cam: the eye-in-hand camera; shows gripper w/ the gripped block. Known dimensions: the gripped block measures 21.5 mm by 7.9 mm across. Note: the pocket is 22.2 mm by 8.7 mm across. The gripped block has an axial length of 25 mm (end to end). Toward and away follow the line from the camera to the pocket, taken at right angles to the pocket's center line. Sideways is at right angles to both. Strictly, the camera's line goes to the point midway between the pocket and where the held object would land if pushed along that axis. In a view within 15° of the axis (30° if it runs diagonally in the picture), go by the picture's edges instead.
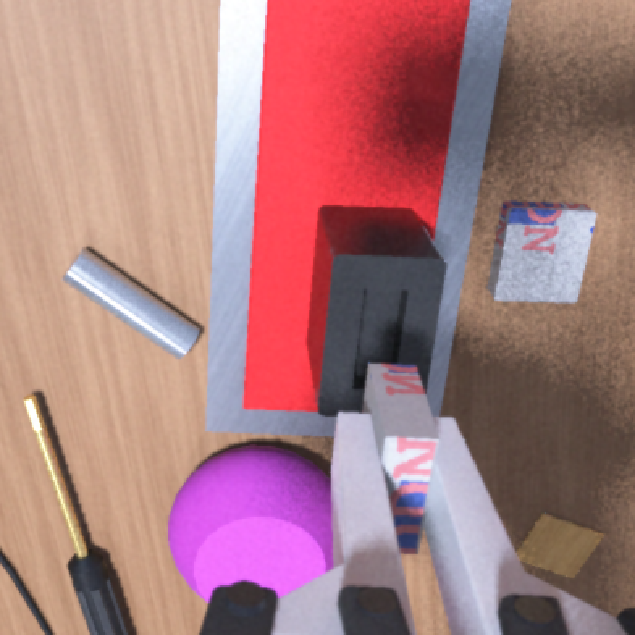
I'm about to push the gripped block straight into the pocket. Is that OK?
Not yet. Move the gripped block 4 mm right. Then push it straight in.
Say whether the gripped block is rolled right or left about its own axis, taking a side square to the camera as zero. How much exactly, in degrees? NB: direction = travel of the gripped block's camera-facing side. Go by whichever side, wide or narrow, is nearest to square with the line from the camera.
right, 18°
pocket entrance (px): (379, 341)
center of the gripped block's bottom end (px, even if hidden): (383, 417)
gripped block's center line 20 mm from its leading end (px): (399, 483)
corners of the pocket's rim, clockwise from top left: (364, 288), (408, 290), (393, 390), (352, 388)
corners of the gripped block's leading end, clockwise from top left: (371, 364), (411, 366), (395, 466), (358, 464)
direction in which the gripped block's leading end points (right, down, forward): [0.05, -0.50, 0.87]
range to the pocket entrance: 19.0 cm
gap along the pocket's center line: 30 mm
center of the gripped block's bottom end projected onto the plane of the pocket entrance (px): (362, 346)
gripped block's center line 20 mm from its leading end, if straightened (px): (402, 479)
